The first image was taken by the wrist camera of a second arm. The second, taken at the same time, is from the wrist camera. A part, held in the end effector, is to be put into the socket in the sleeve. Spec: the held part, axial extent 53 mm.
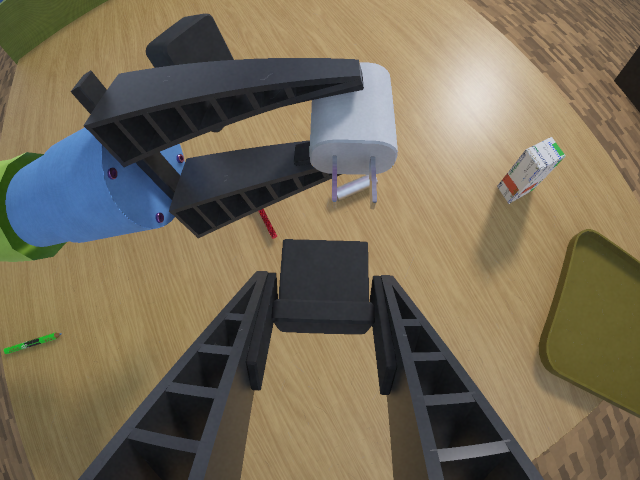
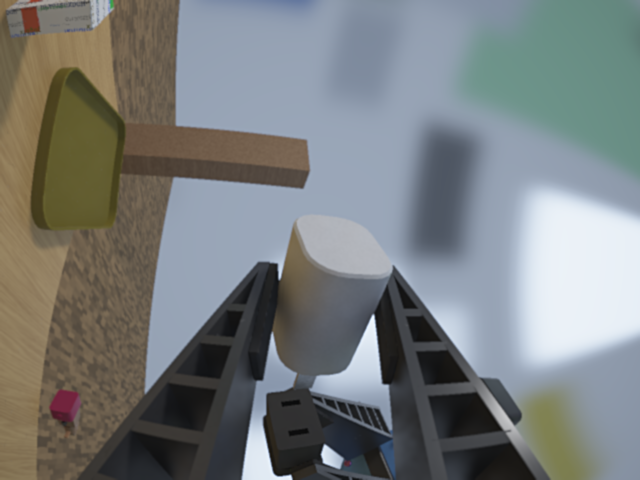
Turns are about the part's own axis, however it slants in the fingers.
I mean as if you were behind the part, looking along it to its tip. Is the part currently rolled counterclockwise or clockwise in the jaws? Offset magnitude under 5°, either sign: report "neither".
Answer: Counterclockwise
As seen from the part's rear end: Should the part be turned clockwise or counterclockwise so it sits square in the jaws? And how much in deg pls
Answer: 16.4° clockwise
